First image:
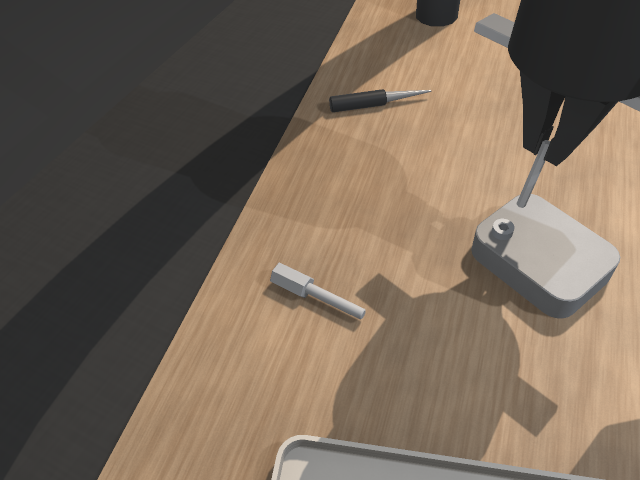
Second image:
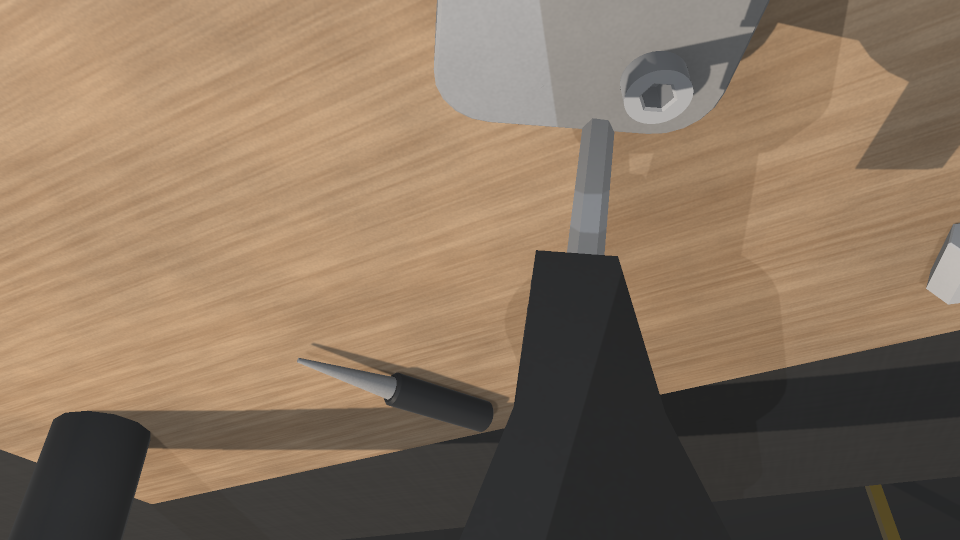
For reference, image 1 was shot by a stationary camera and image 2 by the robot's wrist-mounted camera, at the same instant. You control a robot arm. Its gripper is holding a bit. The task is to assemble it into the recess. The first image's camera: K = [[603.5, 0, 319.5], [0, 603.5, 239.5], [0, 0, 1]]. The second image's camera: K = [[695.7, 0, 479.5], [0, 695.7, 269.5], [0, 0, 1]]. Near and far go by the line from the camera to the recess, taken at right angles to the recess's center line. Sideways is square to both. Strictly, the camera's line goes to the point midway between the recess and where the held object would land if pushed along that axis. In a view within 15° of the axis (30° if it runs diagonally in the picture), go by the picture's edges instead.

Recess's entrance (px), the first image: (503,226)
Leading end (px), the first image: (520,205)
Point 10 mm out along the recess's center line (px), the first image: (506,215)
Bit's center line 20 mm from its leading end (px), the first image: (531,179)
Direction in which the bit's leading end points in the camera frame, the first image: [-0.10, 0.72, 0.69]
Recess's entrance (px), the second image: (658,97)
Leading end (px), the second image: (598,128)
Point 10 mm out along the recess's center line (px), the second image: (667,134)
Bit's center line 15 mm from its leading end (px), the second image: (592,188)
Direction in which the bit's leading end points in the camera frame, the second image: [0.17, -0.78, 0.60]
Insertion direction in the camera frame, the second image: [-0.01, -0.80, 0.60]
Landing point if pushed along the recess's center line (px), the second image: (592,92)
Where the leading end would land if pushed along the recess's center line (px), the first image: (517,216)
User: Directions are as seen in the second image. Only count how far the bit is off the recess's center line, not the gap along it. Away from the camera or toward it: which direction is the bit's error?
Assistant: Toward the camera.
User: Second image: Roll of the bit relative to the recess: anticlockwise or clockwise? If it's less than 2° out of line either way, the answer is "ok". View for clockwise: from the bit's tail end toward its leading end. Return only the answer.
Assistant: Anticlockwise
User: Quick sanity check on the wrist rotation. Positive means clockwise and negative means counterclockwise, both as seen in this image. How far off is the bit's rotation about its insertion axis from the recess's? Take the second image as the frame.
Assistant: -5°
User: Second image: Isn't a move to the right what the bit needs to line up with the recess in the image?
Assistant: Yes
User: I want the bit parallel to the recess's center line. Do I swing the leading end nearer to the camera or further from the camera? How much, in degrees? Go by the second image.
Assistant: 5° nearer
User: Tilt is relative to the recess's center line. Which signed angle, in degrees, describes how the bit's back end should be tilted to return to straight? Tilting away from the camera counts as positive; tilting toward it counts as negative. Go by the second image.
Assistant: +5°
